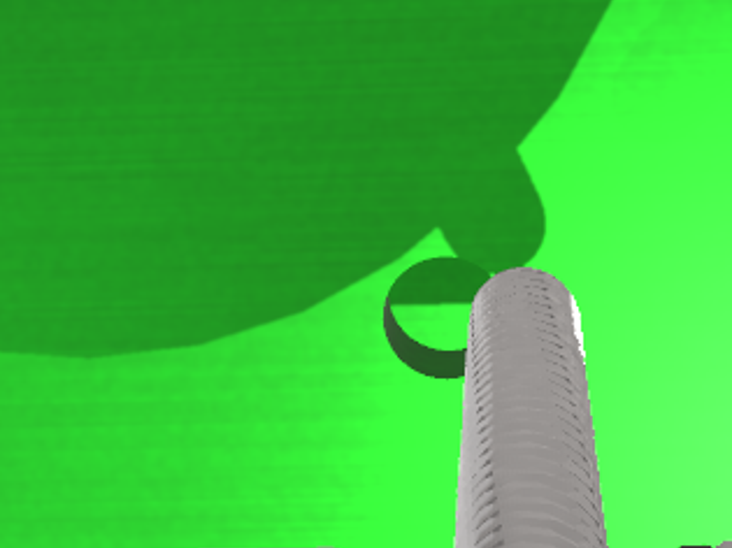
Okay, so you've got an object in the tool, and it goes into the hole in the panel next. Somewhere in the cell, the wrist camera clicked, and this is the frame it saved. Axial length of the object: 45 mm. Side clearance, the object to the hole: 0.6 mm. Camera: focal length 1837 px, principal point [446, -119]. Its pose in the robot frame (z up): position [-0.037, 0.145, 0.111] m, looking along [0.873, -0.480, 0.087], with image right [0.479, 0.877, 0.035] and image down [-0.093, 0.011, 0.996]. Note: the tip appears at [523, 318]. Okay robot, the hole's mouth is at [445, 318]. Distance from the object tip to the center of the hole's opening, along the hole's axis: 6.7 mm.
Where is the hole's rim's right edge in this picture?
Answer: [508, 320]
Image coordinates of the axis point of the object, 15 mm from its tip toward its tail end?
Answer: [527, 426]
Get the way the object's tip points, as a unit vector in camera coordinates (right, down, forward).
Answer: [0.03, -0.09, 1.00]
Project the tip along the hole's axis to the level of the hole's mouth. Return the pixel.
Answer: [522, 280]
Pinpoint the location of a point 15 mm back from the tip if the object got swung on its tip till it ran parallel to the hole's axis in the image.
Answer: [527, 426]
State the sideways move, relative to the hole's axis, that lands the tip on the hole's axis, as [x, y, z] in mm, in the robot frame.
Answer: [-2.0, -4.0, 2.1]
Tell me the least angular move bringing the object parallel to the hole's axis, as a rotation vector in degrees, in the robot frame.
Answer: [0, 0, 0]
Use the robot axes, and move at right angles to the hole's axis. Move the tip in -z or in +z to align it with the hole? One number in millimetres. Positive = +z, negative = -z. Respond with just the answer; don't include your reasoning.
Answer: 2
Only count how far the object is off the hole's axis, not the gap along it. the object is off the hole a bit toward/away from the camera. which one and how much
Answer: toward, 2 mm
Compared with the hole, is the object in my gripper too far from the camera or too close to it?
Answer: It's too close to the camera.
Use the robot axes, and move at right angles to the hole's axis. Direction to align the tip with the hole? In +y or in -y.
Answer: -y
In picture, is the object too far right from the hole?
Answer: Yes
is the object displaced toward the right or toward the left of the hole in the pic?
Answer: toward the right
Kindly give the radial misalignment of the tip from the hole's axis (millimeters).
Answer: 5
